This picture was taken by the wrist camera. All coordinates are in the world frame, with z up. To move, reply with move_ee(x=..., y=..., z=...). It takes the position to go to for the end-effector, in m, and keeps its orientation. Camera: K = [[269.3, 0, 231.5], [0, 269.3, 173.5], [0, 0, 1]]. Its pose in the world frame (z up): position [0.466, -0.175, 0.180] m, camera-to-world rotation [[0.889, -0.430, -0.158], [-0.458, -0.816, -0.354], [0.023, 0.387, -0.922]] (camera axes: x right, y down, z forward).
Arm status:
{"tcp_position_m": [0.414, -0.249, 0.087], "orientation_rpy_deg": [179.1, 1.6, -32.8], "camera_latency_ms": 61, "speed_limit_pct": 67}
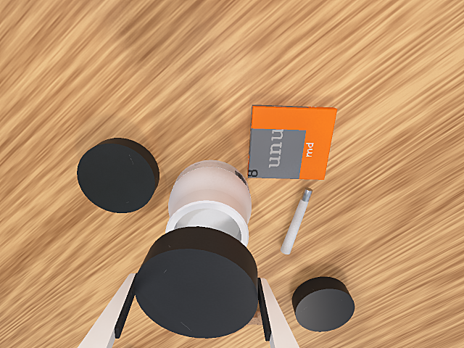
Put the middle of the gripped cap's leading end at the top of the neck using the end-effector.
move_ee(x=0.412, y=-0.253, z=0.055)
